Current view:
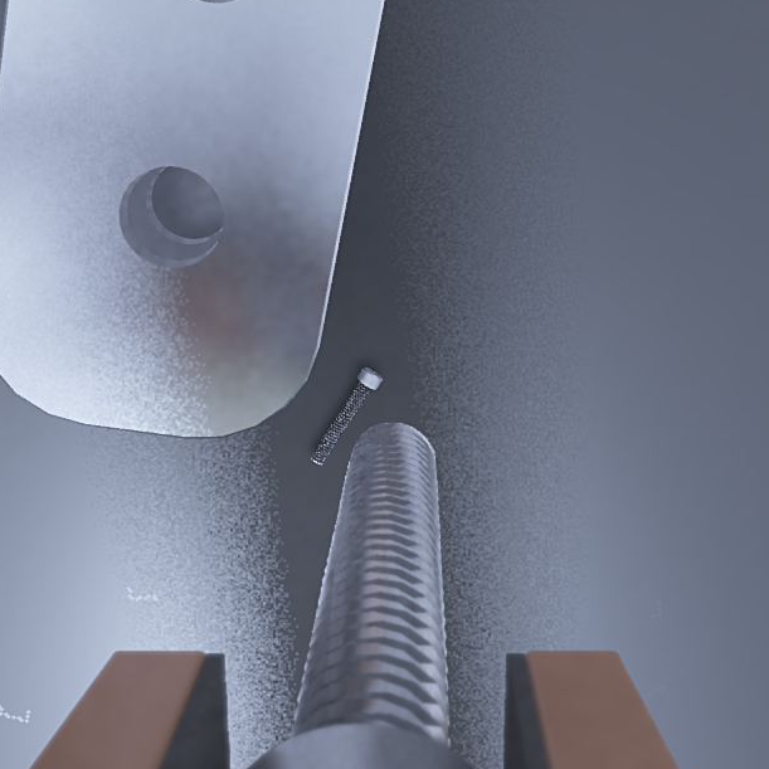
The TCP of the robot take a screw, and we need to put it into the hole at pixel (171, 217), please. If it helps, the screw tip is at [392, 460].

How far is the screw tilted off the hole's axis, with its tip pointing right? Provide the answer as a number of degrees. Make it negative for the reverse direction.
10

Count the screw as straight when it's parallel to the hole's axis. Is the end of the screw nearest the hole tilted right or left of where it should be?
right

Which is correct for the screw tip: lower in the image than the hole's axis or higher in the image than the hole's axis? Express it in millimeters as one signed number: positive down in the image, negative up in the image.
34

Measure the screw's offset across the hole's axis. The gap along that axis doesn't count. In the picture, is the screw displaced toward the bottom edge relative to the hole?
Yes

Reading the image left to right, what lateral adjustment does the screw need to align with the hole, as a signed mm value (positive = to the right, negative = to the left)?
-28 mm

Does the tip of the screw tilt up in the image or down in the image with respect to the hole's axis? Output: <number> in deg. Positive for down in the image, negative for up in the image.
0

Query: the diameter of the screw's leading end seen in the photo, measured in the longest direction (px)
83

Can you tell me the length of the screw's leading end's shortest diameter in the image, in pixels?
78

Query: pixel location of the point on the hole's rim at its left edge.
[118, 218]

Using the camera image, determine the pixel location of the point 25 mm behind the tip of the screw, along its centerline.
[386, 545]

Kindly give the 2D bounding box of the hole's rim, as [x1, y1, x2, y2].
[118, 166, 223, 267]

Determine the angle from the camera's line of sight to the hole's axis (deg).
8

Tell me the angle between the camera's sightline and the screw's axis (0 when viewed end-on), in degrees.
21

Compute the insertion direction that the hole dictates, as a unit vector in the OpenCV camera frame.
[-0.17, -0.20, 0.96]

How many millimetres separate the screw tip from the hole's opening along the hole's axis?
Can't tell exactly from nearly end-on: roughly 0 to 13 mm. A look from the side would help.

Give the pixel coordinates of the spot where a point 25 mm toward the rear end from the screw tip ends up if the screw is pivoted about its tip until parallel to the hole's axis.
[425, 544]

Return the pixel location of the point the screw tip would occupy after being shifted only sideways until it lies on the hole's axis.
[167, 221]
